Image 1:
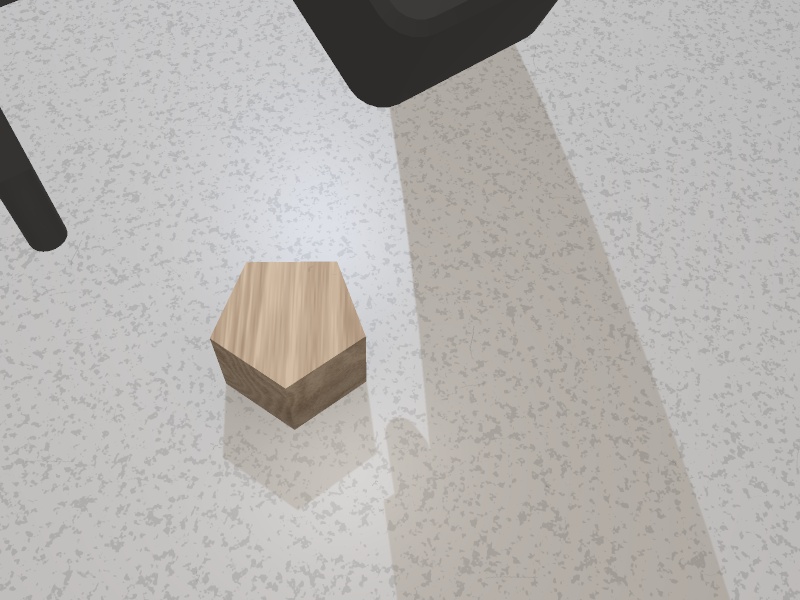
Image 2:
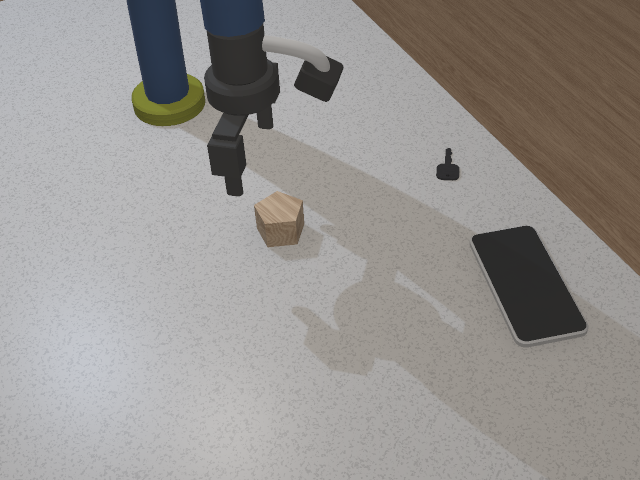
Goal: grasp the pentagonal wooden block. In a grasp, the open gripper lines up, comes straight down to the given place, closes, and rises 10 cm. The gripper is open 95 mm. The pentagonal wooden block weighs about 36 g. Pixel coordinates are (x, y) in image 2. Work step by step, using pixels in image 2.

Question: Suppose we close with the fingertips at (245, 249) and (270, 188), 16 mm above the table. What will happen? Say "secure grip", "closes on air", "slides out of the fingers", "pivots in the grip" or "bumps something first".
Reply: Way in: clear.
The fingers overlap it by 18 mm from their tips.
They meet a corner or a slope.
That's too steep for friction to hold.
Answer: slides out of the fingers
